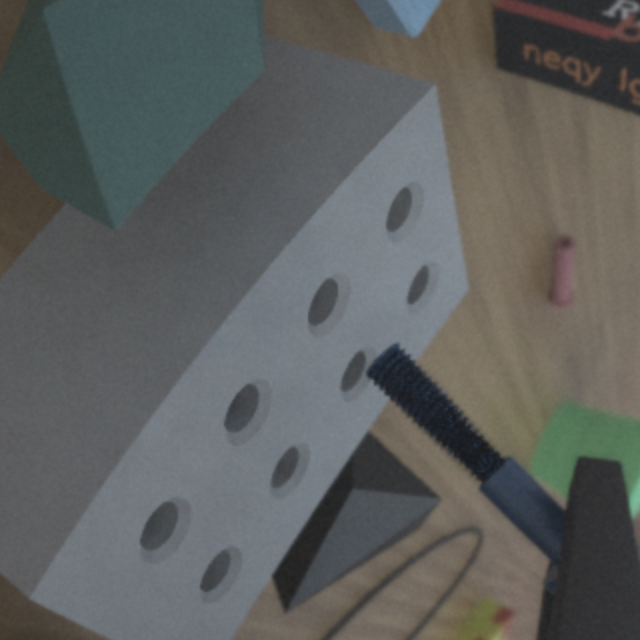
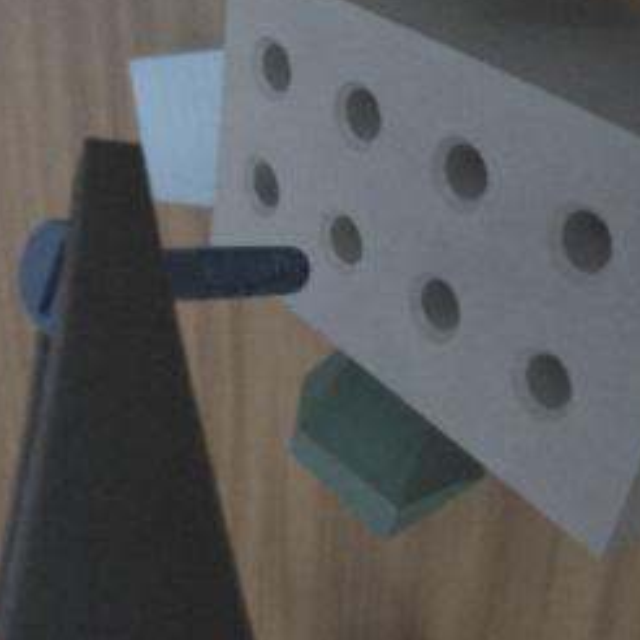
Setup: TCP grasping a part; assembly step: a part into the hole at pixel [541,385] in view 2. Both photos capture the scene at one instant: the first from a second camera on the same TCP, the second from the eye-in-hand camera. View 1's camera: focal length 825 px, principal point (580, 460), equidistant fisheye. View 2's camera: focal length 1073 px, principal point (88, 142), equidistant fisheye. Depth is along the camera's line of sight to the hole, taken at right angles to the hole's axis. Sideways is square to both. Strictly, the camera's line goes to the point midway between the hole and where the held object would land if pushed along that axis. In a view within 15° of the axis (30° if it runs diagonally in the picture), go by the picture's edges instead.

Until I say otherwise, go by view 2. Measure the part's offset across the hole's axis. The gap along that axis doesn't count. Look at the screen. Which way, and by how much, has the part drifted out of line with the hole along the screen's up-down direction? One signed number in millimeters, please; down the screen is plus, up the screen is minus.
-23.0 mm

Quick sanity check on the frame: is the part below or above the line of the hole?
Above

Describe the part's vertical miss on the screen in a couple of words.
Too far up

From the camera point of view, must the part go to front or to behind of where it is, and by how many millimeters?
To front, 22.2 mm

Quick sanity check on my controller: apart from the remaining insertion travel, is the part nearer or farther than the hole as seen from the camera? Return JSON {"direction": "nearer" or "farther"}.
{"direction": "farther"}

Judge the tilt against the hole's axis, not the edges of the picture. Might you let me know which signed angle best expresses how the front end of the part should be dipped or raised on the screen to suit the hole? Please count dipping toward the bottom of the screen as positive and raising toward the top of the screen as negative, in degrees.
-6°

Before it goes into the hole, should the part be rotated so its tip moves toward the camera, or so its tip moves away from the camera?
It should be rotated so its tip moves toward the camera.
